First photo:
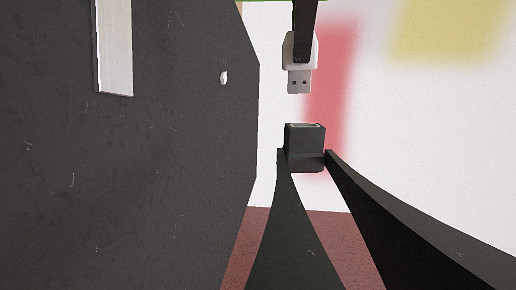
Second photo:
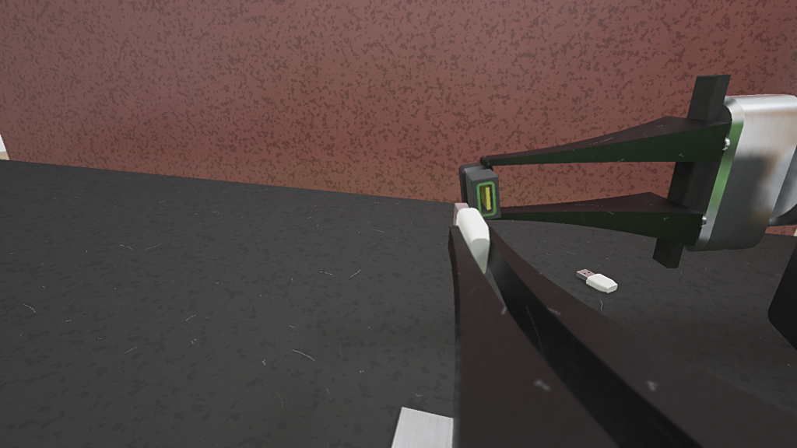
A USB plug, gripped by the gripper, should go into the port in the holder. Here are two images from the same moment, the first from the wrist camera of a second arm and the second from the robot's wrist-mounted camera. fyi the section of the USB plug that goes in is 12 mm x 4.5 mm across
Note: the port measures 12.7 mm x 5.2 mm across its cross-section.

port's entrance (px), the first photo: (304, 125)
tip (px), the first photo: (298, 92)
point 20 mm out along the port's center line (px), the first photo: (308, 84)
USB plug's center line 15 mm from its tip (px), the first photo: (299, 63)
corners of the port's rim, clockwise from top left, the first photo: (291, 124), (315, 123), (318, 126), (293, 126)
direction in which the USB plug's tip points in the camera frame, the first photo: [0.03, 0.93, 0.36]
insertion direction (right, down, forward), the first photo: [-0.02, 0.94, 0.33]
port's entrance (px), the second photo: (486, 199)
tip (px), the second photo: (459, 217)
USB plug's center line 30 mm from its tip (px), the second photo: (478, 257)
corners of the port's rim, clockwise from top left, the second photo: (479, 185), (491, 183), (493, 212), (481, 214)
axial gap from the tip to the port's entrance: 14.5 mm
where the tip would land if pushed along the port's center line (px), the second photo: (453, 205)
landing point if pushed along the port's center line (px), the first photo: (296, 119)
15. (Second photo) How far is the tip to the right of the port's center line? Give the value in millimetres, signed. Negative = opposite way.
-13.5
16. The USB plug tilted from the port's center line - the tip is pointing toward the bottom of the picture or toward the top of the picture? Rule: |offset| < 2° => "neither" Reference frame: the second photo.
up
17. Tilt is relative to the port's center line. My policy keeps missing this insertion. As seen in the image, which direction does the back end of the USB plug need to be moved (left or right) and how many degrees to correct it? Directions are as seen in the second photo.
Left, 2 degrees
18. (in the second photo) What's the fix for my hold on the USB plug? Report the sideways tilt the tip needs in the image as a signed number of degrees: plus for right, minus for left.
2°
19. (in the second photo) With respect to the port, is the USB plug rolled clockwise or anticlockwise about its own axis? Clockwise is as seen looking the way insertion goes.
clockwise
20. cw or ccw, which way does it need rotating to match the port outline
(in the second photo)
ccw
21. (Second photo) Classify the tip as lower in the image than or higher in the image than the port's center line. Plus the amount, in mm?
lower, 2.5 mm
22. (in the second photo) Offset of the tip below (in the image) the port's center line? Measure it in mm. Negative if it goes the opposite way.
+2.5
